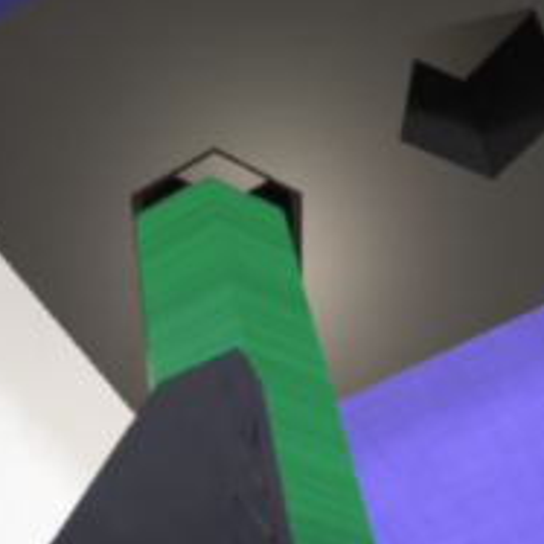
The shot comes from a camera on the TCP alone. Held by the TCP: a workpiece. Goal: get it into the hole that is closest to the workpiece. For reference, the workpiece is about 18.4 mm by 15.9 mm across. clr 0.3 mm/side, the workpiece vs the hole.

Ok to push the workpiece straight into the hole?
Not yet. Tilt the workpiece's rear end 8 deg left and 2 deg toward the camera, pivoting on its tip. Turn it 2 deg counterclockwise, as seen from its rear end. Shift the workpiece 0.1 cm right and 0.1 cm toward the camera. Then slide it straight in.

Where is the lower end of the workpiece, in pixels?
[209, 250]

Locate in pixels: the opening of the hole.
[218, 238]

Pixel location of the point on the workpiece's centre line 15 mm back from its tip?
[224, 331]

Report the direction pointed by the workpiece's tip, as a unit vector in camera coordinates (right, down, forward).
[-0.14, -0.70, 0.70]

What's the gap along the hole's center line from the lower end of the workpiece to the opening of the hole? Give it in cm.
0.1 cm

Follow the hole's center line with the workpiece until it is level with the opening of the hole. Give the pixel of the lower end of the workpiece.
[209, 243]
